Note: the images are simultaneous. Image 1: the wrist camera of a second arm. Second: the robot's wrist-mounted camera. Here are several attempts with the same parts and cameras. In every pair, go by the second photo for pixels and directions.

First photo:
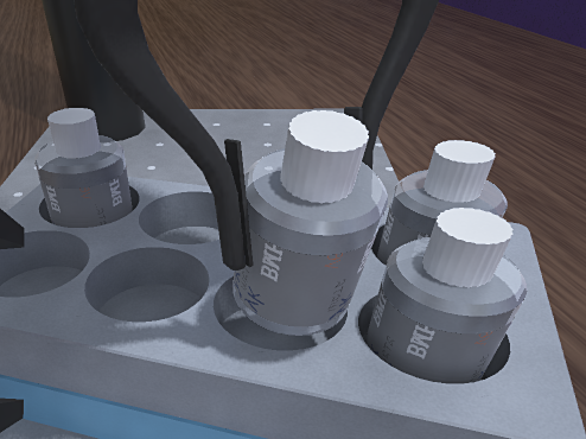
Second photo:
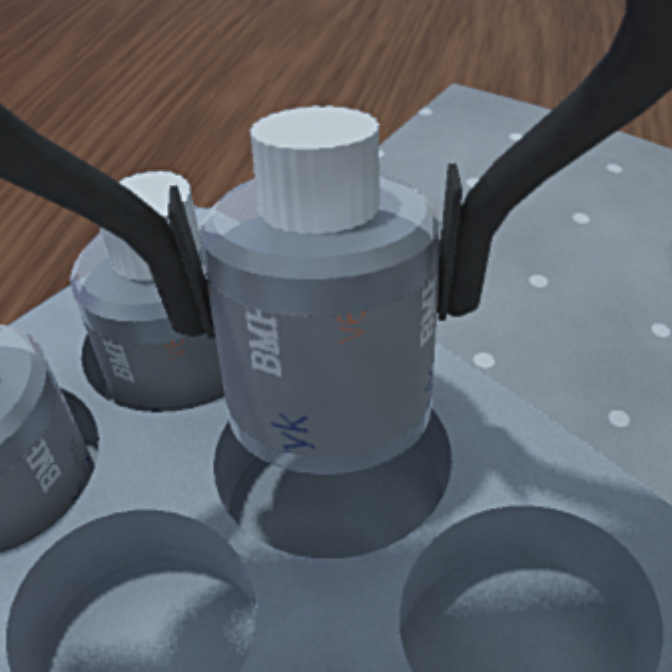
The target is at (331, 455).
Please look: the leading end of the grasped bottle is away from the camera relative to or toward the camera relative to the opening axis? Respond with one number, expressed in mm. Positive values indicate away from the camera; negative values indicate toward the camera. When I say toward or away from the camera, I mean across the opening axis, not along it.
4.2
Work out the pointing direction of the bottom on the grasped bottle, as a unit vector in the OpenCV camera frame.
[0.07, 0.68, 0.73]
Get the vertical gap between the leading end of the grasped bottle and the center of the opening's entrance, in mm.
6.3 mm

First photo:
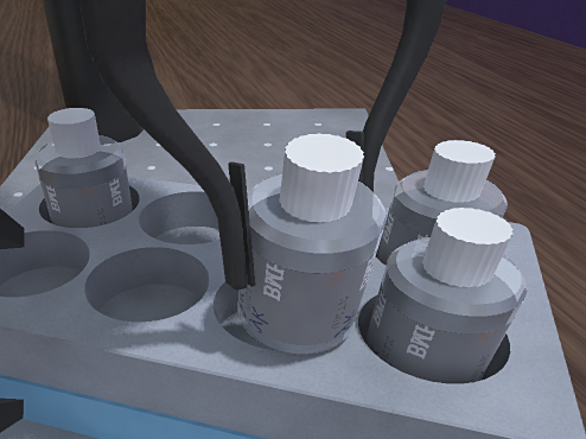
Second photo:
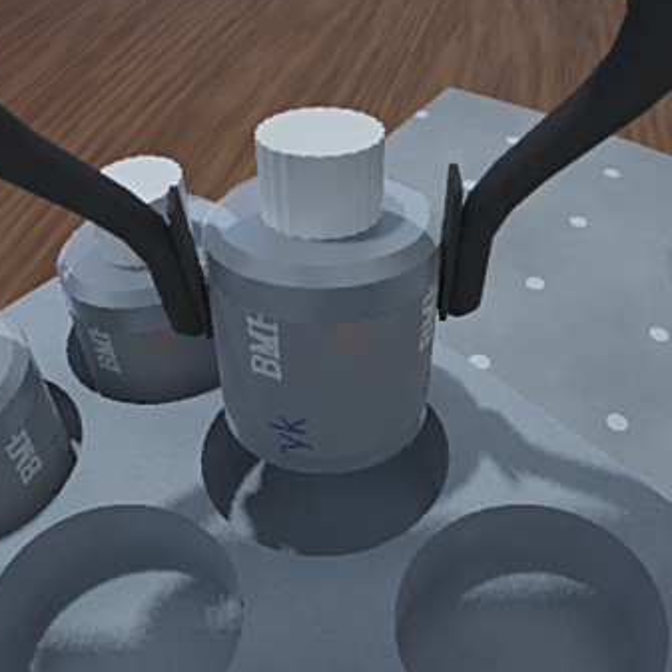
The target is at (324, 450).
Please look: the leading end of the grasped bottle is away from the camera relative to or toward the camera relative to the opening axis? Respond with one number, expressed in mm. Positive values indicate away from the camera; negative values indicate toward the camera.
7.8
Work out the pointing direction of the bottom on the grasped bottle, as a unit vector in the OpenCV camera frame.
[0.04, 0.65, 0.76]
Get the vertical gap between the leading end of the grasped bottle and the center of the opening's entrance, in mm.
1.5 mm

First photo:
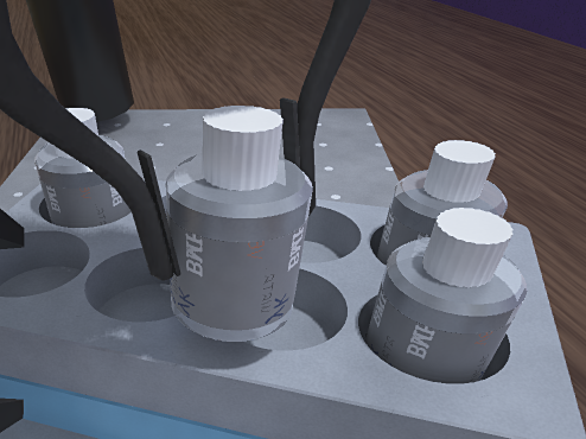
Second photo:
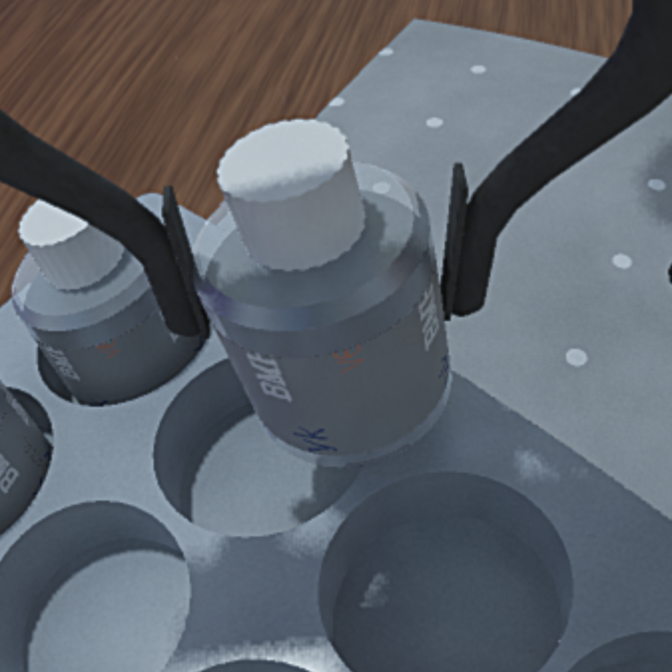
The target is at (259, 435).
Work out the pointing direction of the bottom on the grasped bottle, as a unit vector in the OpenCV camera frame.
[0.24, 0.46, 0.85]
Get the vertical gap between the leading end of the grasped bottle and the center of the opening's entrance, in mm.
8.1 mm

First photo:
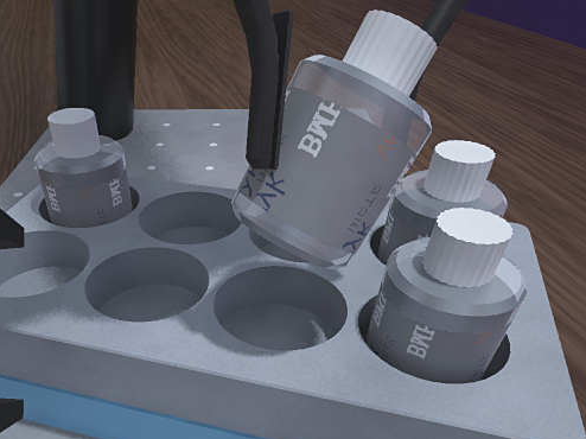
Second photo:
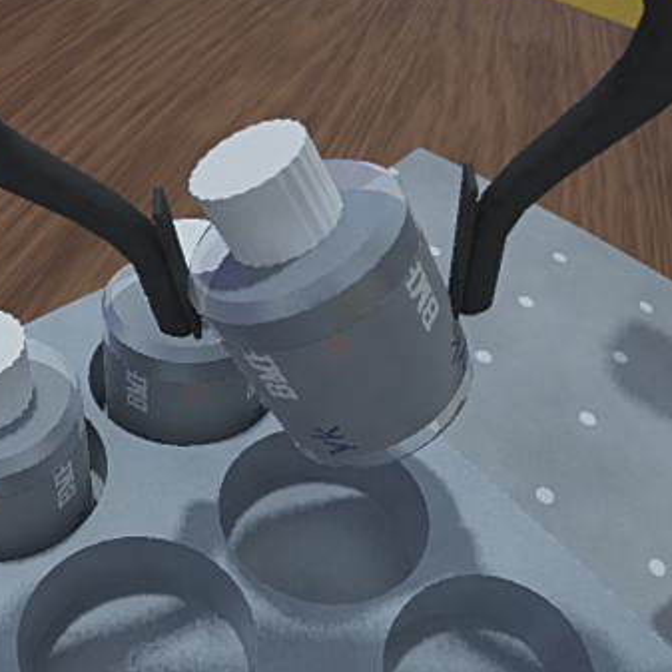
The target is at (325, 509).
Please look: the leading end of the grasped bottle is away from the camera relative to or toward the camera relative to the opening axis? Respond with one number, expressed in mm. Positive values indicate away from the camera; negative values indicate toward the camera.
6.9
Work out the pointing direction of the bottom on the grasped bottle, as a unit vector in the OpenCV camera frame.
[0.42, 0.51, 0.75]
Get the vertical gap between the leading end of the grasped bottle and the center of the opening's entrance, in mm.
27.1 mm

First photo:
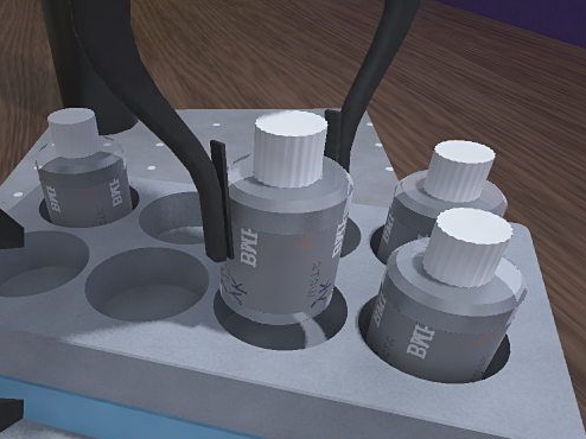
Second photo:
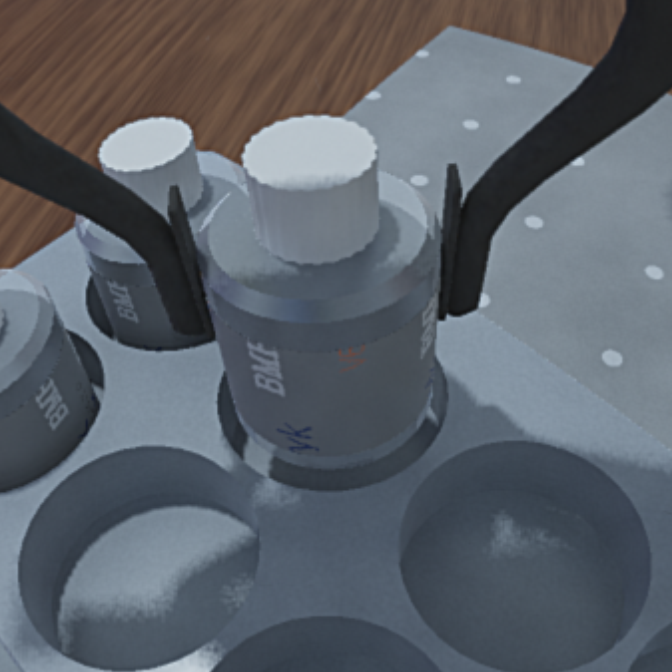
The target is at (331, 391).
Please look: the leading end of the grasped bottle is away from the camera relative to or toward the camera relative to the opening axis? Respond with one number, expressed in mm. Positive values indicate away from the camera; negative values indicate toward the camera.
-2.4
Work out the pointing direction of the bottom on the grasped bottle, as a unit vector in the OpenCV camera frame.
[0.10, 0.50, 0.86]
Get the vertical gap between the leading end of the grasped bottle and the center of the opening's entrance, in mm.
2.8 mm
